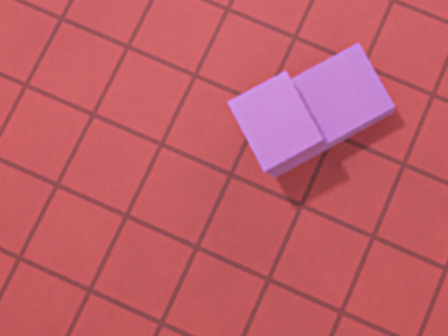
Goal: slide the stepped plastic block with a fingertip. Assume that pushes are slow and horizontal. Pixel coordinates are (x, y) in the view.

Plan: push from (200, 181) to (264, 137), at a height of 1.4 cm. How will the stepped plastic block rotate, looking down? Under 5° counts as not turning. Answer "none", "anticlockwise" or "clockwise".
none
